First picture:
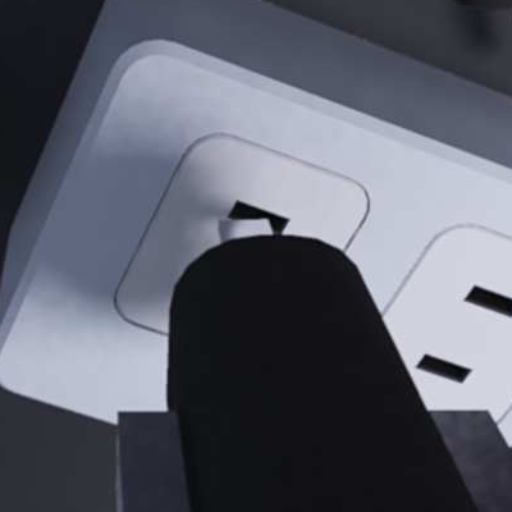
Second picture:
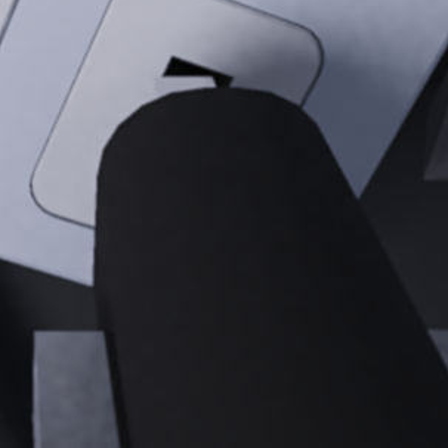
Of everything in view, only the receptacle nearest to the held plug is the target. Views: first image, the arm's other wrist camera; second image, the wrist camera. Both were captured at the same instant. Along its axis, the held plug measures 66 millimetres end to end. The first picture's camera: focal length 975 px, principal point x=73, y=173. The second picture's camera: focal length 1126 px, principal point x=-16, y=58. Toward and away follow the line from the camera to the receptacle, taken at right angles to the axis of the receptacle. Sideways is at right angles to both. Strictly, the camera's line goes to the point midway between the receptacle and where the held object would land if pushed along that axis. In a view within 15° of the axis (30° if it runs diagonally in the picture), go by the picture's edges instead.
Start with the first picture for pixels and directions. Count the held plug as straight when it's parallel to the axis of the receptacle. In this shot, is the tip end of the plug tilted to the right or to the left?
It's tilted to the left.
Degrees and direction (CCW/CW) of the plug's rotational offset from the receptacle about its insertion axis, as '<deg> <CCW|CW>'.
21 CCW
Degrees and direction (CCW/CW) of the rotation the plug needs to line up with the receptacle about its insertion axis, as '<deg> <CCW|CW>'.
21 CW
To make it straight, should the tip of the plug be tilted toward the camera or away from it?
The tip should be tilted 2° toward the camera.
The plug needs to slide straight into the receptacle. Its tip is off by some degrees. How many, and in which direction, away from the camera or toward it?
2 degrees, away from the camera.
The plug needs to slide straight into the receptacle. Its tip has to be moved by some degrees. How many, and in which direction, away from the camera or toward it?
2 degrees, toward the camera.
